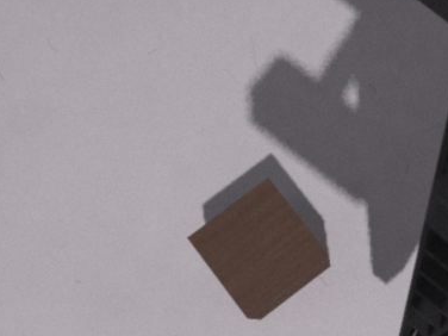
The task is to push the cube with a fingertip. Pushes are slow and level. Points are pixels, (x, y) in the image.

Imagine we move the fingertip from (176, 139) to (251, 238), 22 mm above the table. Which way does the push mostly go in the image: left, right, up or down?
down

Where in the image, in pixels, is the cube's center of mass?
(264, 253)

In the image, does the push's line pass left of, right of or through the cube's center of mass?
Through it

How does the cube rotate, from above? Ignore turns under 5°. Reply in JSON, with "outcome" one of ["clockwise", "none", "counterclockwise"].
{"outcome": "none"}
